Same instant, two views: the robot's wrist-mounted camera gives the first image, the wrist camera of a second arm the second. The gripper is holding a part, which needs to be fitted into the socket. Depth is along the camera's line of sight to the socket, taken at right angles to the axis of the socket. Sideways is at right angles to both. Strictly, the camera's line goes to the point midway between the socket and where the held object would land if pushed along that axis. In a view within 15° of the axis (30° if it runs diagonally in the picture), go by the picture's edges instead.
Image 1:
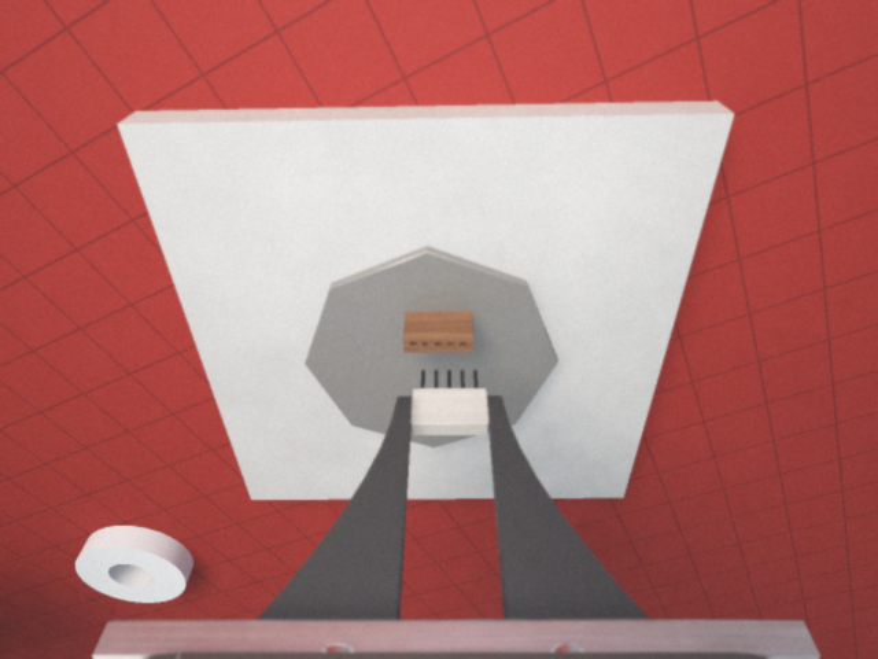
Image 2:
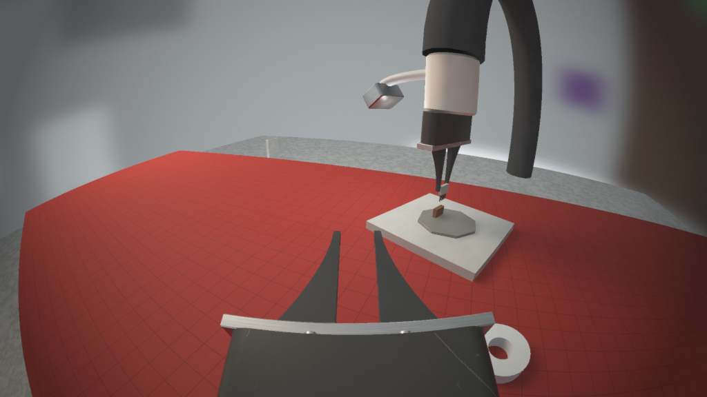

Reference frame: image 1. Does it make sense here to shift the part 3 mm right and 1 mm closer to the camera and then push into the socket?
Not yet. That move goes the wrong way. Move the part 3 mm left and 1 mm closer to the camera. Then push it straight in.
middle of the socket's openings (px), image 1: (438, 344)
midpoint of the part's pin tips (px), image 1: (449, 371)
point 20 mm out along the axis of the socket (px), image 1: (437, 393)
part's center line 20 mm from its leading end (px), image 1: (449, 426)
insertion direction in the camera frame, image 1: [0.01, -0.61, 0.80]
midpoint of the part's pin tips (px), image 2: (442, 200)
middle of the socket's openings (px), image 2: (439, 207)
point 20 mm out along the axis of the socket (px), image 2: (441, 193)
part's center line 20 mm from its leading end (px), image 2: (444, 185)
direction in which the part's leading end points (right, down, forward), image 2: [-0.01, 0.92, 0.39]
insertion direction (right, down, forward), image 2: [-0.01, 0.92, 0.39]
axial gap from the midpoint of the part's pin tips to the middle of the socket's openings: 10 mm
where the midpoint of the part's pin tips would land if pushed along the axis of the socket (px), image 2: (441, 206)
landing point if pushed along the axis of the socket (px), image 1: (449, 348)
